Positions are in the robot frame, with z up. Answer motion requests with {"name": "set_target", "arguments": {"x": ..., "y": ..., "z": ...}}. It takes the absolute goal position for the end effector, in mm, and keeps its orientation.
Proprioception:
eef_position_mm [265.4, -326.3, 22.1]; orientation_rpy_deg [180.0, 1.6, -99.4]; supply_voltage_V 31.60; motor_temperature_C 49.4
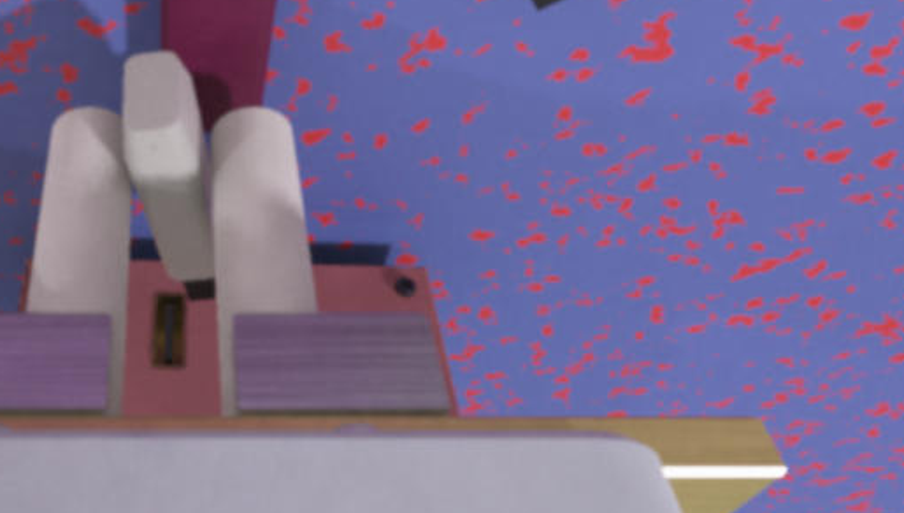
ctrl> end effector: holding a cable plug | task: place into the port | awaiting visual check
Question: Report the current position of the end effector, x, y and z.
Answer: [265.4, -326.3, 22.1]
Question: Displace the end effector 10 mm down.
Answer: {"name": "set_target", "arguments": {"x": 265.4, "y": -326.3, "z": 12.1}}
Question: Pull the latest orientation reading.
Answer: [180.0, 1.6, -99.4]
